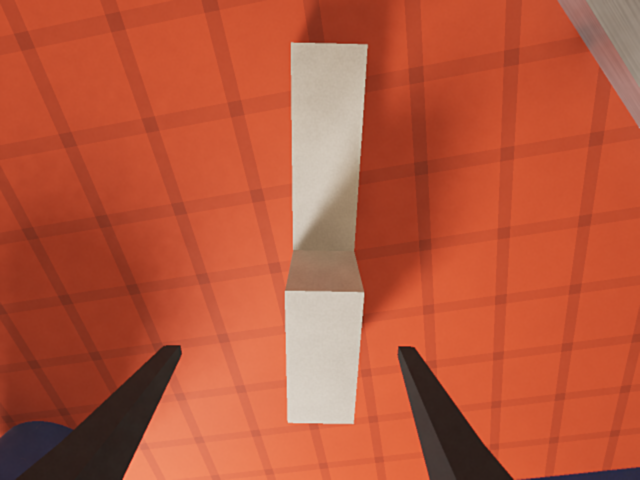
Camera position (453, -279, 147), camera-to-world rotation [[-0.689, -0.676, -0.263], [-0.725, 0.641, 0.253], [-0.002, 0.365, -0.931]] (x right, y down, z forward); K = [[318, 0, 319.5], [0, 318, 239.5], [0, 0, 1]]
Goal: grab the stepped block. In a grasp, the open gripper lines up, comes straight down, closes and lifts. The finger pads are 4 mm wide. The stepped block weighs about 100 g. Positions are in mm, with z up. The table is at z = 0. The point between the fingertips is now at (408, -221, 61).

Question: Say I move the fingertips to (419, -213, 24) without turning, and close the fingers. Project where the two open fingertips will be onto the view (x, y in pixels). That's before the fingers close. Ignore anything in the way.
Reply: (184, 285) and (347, 285)

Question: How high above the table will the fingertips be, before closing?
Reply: 24 mm

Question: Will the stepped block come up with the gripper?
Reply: No
